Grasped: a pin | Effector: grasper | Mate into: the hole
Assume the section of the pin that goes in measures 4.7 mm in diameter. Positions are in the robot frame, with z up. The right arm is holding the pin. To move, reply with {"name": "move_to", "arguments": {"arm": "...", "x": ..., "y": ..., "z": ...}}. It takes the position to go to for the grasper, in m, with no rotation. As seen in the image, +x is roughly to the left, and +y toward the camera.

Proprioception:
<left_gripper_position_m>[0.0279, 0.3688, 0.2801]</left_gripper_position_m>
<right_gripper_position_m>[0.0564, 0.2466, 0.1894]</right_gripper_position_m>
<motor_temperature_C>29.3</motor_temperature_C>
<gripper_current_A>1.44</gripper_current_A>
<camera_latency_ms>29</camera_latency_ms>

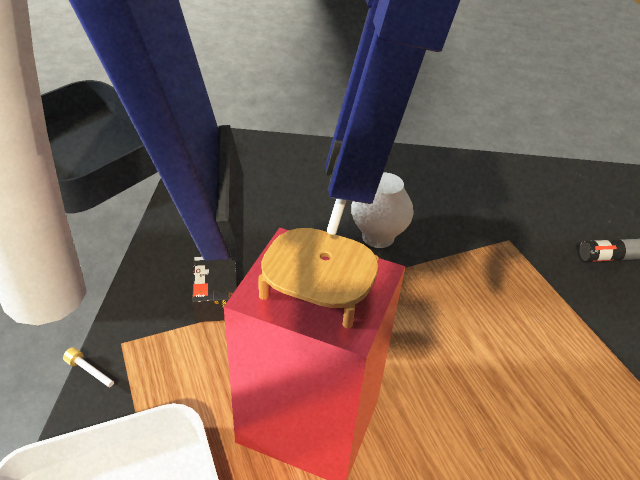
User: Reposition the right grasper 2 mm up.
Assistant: {"name": "move_to", "arguments": {"arm": "right", "x": 0.0564, "y": 0.2466, "z": 0.1914}}
